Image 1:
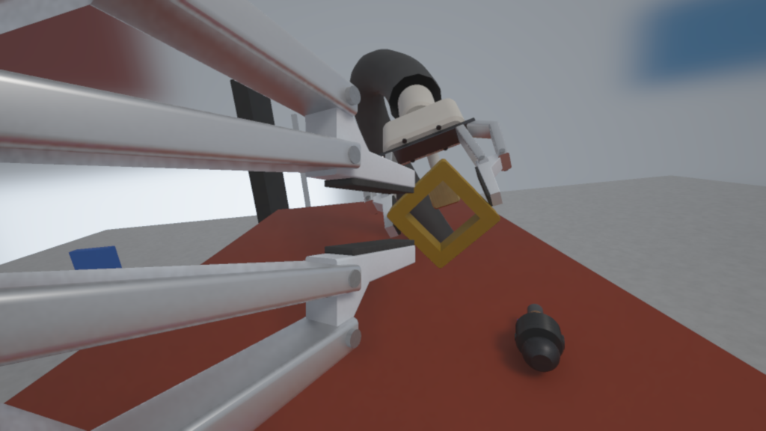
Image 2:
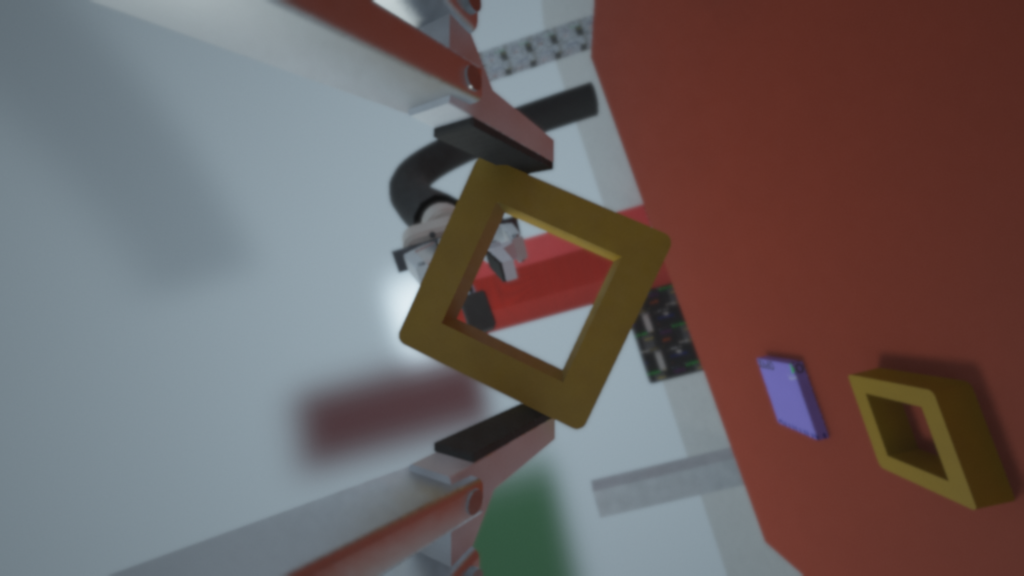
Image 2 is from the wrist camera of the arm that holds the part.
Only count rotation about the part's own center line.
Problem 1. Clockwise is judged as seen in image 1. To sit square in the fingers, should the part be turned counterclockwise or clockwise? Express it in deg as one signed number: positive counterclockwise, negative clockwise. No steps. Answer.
-25
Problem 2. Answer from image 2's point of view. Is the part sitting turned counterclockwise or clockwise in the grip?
Clockwise
